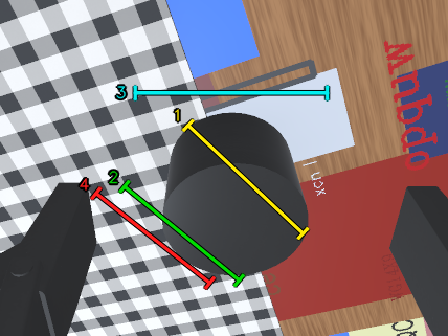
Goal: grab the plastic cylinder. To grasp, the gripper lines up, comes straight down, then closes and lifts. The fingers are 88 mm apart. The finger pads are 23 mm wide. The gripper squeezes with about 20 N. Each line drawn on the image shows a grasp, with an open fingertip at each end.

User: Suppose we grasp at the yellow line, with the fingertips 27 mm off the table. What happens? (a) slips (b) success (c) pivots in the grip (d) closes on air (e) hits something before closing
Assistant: b
